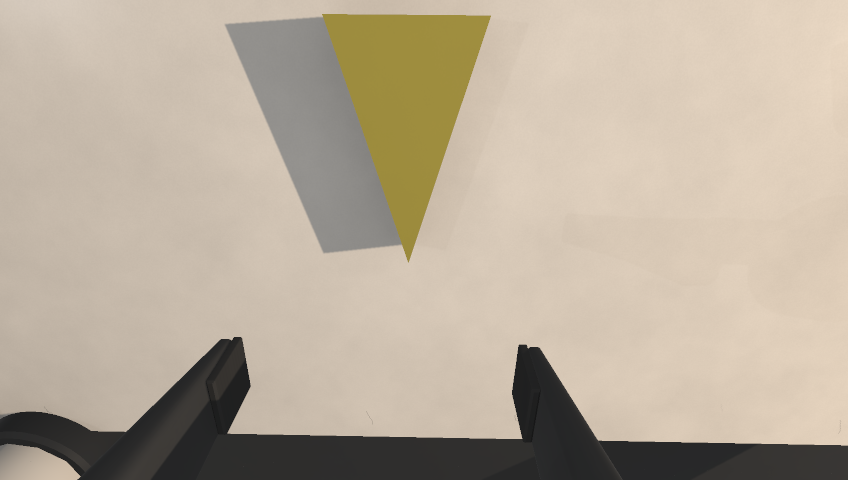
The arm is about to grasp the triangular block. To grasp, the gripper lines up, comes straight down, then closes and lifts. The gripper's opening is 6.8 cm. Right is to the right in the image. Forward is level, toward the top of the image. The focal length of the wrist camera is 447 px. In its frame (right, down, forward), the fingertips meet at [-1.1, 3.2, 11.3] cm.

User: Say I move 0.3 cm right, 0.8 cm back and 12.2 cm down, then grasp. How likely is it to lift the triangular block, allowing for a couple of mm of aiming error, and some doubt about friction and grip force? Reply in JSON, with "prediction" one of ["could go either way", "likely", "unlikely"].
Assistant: {"prediction": "likely"}

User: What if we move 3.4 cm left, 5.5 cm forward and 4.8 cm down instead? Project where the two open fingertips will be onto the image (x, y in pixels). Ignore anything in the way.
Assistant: [162, 107] and [388, 113]

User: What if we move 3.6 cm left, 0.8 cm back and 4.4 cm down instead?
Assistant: [196, 295] and [389, 300]
